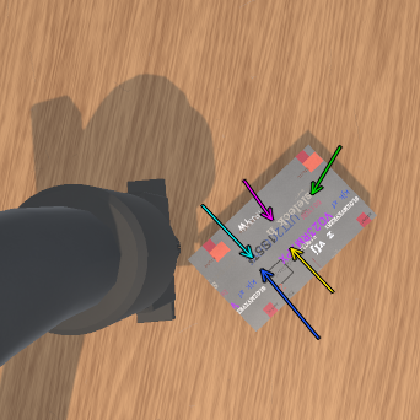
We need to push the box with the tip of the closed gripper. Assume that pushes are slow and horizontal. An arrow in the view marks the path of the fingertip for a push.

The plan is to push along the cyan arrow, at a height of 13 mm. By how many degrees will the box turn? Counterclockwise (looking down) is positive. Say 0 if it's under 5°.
26
